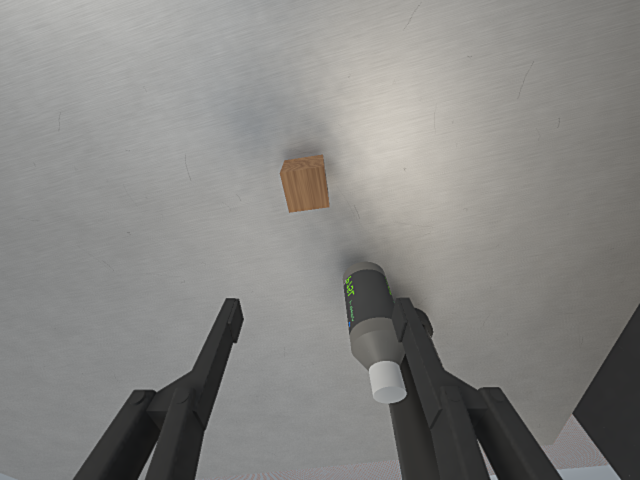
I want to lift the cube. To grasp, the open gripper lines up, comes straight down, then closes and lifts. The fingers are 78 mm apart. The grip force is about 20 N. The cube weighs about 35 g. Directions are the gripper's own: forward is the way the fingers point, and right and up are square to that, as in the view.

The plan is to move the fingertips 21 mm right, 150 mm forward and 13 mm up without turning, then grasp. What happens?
A finger hits the cube on the way in.

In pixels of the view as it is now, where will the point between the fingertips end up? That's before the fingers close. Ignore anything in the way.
(338, 180)

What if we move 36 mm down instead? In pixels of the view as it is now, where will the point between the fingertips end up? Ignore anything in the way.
(317, 350)

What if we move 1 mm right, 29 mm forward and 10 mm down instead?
(319, 284)

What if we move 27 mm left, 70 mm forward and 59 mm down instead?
(286, 293)

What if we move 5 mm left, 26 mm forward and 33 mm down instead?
(310, 313)
